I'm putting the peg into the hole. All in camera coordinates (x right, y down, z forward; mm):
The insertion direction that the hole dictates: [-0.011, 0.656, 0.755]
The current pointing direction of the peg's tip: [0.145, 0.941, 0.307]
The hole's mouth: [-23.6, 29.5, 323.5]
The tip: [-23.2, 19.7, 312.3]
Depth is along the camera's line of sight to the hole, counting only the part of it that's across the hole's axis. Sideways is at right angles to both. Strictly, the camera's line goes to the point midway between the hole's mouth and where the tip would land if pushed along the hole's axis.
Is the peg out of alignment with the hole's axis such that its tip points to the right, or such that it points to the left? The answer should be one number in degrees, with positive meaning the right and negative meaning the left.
5.7
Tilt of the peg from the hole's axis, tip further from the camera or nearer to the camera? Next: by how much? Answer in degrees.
31.7° nearer
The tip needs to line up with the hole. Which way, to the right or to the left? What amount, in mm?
0.2 mm left
